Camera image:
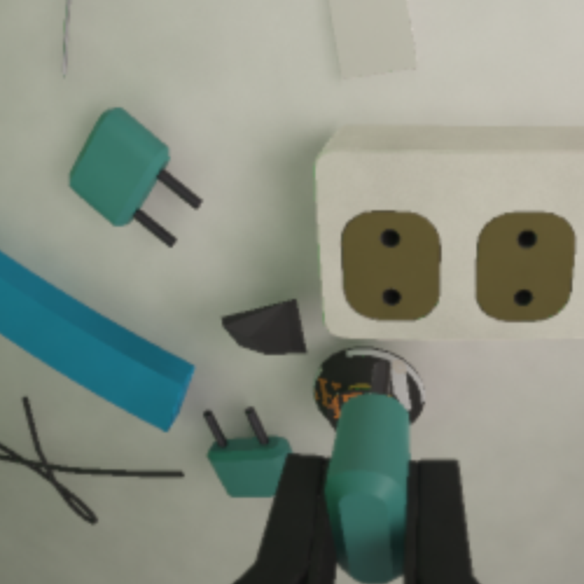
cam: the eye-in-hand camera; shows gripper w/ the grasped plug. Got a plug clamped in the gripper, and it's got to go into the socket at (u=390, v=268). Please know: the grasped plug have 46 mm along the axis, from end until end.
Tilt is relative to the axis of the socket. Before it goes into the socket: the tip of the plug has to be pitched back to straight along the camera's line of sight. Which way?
Away from the lens

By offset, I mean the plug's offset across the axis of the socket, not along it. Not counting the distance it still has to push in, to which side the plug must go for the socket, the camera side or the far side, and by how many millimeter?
To the camera side, 16.6 mm.

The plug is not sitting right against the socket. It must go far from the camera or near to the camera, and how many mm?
Near to the camera, by 16.6 mm.

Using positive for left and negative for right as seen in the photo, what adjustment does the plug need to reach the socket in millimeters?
+3.9 mm

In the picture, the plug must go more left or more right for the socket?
More left
